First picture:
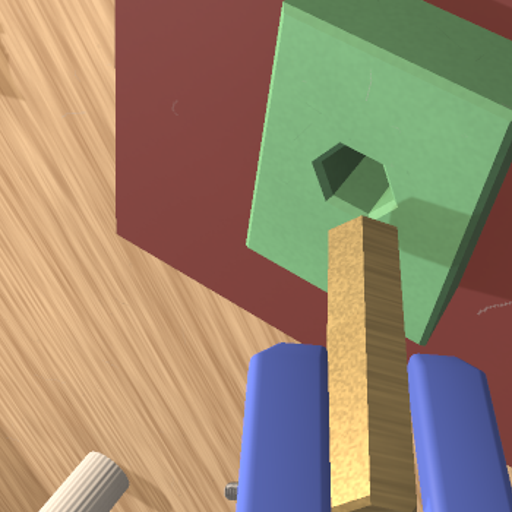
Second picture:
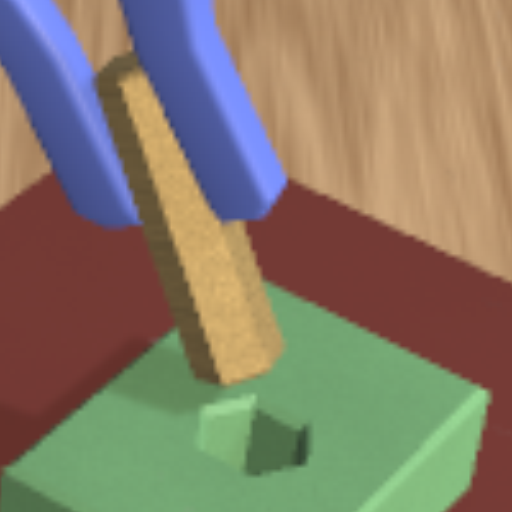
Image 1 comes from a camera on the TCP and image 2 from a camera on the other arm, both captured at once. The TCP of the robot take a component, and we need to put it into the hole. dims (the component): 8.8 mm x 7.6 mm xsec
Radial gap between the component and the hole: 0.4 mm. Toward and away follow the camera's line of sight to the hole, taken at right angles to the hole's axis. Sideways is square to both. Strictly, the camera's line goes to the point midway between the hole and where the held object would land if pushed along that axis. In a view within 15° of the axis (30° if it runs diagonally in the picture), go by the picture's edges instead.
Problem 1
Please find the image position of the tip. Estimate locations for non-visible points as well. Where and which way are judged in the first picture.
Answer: [363, 237]

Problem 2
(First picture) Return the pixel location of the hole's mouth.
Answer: [354, 184]

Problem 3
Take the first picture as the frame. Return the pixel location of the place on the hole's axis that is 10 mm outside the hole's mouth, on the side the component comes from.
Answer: [309, 239]

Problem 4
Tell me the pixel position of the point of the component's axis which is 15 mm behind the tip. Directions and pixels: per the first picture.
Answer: [367, 356]

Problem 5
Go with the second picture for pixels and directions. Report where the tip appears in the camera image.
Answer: [241, 368]

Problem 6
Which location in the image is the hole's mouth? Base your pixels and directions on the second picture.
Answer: [253, 434]

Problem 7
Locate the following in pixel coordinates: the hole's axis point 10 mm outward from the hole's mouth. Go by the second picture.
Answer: [268, 347]

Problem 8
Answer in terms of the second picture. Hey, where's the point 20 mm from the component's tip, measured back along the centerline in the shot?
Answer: [173, 168]

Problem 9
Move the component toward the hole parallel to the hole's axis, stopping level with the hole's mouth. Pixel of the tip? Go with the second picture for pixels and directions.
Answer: [235, 399]

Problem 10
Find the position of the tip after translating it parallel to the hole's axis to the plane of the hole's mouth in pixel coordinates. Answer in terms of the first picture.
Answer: [378, 218]

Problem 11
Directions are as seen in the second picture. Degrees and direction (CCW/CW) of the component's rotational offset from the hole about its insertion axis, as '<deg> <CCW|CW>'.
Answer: 17 CW

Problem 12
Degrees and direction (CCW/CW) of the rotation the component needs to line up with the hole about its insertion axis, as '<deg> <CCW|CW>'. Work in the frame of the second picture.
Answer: 17 CCW

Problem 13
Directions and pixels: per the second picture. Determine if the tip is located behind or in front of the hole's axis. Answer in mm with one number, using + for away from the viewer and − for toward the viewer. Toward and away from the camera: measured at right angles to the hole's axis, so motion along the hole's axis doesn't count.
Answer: 4.5

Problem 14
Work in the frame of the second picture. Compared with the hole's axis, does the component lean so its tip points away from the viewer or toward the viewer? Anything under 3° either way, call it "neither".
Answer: toward

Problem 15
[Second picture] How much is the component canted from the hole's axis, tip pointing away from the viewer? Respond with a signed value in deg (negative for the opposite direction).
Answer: -13

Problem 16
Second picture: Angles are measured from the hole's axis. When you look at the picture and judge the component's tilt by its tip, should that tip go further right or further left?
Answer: The tip should go further left.

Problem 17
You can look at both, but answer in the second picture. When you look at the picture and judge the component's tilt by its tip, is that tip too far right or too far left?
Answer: The tip is too far right.

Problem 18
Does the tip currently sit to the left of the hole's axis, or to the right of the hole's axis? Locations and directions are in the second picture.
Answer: left

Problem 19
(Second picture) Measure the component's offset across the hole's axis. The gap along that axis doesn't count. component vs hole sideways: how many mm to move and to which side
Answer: 2.1 mm, right
